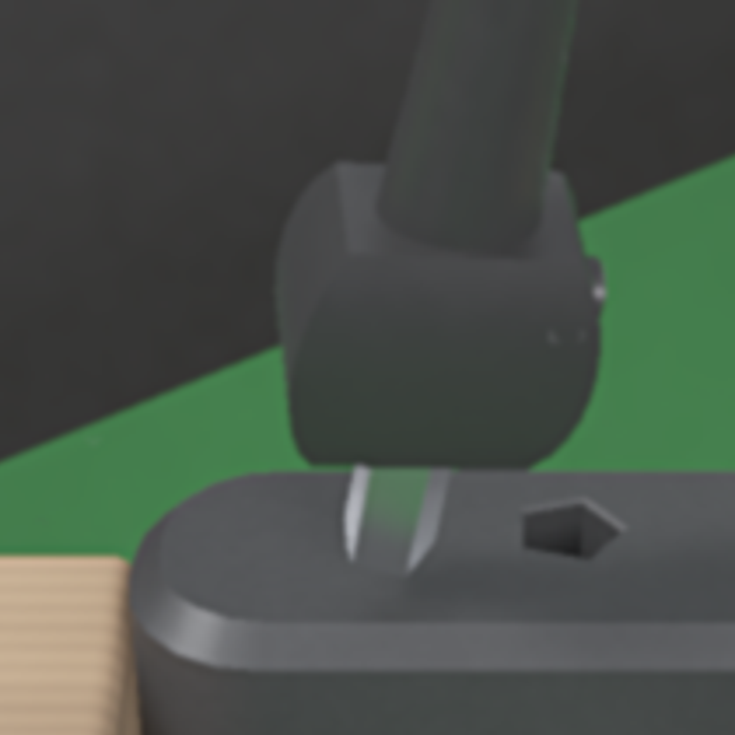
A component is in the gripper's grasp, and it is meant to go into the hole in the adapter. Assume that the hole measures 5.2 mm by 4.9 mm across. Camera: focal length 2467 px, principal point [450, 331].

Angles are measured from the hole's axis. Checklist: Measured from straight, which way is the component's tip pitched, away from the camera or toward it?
The tip is pitched 14° away from the camera.

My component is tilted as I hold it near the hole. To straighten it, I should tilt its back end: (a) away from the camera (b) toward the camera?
a

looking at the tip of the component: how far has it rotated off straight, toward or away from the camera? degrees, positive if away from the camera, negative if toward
+14°

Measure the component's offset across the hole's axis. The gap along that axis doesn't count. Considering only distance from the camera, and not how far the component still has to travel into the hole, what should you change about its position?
Move it farther from the camera

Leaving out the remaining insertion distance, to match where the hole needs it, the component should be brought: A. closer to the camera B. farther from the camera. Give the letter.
B

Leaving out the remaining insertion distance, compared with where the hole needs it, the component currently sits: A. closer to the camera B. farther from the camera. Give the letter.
A

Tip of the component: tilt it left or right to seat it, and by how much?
Right by 9°

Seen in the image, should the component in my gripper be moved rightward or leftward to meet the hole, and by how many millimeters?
Rightward, 9.0 mm

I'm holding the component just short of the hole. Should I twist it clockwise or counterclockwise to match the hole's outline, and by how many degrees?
Clockwise, 8 degrees.

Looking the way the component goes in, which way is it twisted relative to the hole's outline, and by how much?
Counterclockwise, 8°
